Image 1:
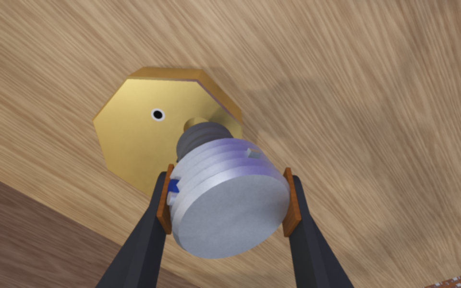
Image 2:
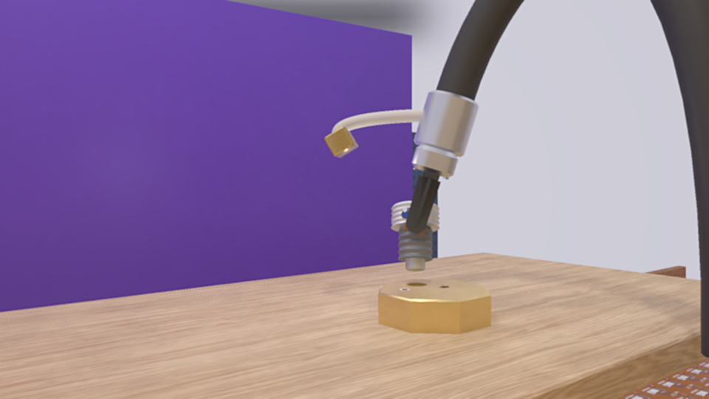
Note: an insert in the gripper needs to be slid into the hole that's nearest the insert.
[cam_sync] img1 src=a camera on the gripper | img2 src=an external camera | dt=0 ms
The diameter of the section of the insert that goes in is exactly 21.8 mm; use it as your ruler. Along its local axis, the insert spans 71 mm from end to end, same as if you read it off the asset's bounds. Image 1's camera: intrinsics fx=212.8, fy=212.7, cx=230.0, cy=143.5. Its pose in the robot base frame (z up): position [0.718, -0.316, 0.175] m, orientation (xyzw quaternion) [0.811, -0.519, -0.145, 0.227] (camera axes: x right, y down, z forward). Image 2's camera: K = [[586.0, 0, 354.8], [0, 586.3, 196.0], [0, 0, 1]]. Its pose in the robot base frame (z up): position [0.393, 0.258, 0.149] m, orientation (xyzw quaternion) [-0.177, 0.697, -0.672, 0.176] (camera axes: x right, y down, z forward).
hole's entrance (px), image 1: (198, 130)
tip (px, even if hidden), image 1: (202, 139)
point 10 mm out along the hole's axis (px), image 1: (196, 137)
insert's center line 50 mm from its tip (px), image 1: (223, 187)
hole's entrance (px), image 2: (416, 284)
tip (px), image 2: (415, 269)
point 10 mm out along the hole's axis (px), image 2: (416, 275)
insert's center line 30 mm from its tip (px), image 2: (415, 242)
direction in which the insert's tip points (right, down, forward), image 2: [-0.03, 0.96, -0.29]
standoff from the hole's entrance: 15 mm
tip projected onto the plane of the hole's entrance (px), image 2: (415, 283)
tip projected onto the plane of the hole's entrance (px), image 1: (204, 129)
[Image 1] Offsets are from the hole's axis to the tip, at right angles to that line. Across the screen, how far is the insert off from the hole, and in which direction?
4 mm to the right
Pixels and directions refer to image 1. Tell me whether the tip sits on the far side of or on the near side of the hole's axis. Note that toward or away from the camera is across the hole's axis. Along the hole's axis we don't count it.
near side
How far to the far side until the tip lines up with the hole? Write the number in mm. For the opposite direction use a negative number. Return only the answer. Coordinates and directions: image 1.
2
